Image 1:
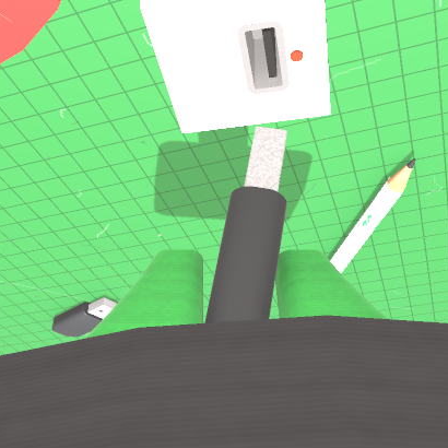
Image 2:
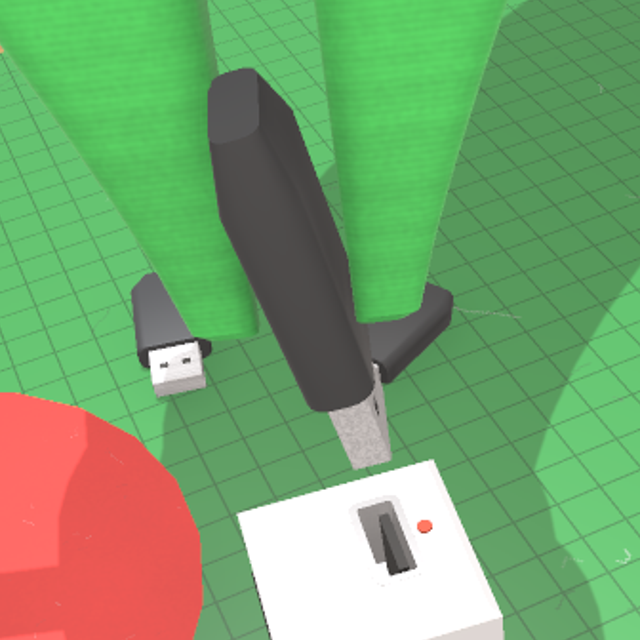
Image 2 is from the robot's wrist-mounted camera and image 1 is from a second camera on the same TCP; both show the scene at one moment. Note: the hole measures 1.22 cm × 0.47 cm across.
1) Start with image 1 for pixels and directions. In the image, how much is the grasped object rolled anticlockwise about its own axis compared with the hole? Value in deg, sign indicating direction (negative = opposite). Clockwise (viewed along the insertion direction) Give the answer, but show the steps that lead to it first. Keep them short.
Across its tip, its midline runs from (253, 151) to (283, 156)
Matched to the hole, that would run from (253, 153) to (283, 154)
So it's rolled about 11° clockwise
Answer: -11
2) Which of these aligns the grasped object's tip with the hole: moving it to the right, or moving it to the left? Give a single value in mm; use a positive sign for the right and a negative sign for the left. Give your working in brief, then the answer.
Tip at (268, 154), hole at (264, 59)
Gap along the axis ≈ 19.6 mm
Pushed straight in, it lands at (264, 59)
Its miss has a component of 0.1 px to the right
Scale that way ≈ 6.25 px/mm
Offset = 0.1 / 6.25 = 0.0 mm
Answer: 0.0
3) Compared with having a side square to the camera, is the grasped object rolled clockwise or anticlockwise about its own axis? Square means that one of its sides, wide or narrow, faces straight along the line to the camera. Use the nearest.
anticlockwise
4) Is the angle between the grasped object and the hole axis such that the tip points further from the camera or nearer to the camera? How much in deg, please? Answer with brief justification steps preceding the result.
If it were straight, the grasped object would be seen about 50° from end-on
It's seen about 52° from end-on
Its tail end leans 52 - 50 = 2° further from the camera, so its tip points nearer to the camera
Answer: nearer, 2°
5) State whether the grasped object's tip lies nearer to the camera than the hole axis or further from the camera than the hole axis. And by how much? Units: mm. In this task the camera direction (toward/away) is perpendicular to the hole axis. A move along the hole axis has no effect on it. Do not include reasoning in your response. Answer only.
nearer, 0.1 mm
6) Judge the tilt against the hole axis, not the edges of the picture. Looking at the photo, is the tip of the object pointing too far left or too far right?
It's pointing too far right.
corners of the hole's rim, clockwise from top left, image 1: (244, 31), (275, 26), (282, 85), (254, 89)
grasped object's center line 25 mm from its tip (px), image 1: (241, 305)
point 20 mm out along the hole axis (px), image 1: (268, 156)
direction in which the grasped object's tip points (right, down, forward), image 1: [0.18, -0.88, 0.45]
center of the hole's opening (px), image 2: (386, 538)
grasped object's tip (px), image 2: (368, 428)
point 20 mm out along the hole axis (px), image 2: (368, 426)
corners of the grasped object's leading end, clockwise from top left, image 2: (346, 396), (383, 386), (392, 461), (354, 471)
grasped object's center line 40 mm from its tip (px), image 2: (243, 129)
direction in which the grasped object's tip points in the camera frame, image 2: [0.23, 0.57, 0.78]
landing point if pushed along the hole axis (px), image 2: (386, 537)
